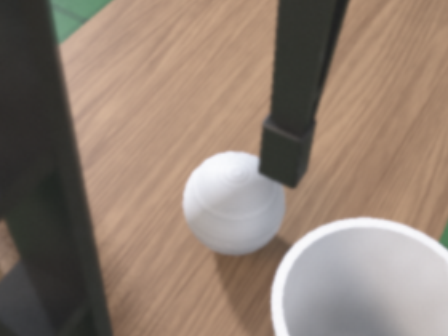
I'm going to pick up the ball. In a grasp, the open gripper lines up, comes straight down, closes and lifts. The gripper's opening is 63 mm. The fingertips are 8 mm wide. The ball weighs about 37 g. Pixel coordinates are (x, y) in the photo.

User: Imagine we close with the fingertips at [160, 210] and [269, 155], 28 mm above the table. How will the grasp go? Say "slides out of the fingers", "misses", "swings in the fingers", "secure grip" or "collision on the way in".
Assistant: secure grip
